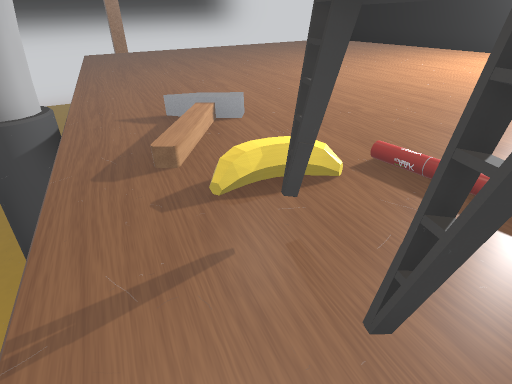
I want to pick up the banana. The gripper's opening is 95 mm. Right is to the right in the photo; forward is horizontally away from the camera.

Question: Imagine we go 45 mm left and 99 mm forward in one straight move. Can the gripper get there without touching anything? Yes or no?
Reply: No
